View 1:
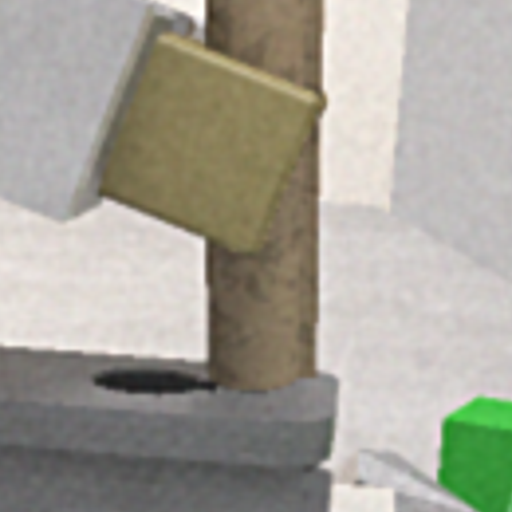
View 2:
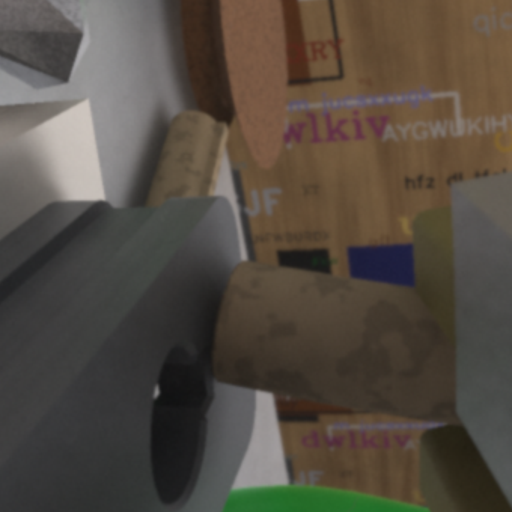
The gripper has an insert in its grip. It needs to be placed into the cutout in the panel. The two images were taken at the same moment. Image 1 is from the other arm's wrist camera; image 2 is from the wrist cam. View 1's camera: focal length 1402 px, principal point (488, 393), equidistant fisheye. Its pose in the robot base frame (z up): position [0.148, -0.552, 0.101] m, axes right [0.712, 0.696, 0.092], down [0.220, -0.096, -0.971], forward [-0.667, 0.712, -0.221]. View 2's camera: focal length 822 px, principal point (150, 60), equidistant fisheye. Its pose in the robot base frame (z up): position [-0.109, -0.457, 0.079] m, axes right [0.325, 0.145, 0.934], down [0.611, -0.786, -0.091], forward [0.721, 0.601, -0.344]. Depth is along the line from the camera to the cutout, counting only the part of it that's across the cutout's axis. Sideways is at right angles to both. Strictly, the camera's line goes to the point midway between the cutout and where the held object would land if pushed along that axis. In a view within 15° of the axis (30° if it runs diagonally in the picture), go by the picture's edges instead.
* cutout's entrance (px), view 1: (148, 380)
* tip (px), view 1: (254, 373)
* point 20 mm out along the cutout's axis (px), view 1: (154, 250)
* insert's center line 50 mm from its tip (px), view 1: (255, 51)
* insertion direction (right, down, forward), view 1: [-0.09, 0.97, 0.22]
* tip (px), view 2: (230, 321)
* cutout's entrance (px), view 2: (181, 425)
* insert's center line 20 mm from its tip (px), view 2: (401, 351)
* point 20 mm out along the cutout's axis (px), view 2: (380, 430)
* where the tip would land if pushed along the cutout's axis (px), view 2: (217, 320)
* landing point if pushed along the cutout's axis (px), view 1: (254, 382)

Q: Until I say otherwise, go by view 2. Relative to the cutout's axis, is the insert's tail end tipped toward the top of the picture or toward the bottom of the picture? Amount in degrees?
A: down, 11 degrees

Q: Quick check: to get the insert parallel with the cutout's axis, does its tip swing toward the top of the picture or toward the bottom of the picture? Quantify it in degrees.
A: down, 11 degrees

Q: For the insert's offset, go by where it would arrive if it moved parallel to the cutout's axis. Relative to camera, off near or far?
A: Far

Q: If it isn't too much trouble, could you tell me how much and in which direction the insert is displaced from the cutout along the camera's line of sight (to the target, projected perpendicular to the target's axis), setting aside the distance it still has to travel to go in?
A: 11.6 mm away from the camera

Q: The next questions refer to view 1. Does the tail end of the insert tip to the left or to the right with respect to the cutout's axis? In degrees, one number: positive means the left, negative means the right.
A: 4

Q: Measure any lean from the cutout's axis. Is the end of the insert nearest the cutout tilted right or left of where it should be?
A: right
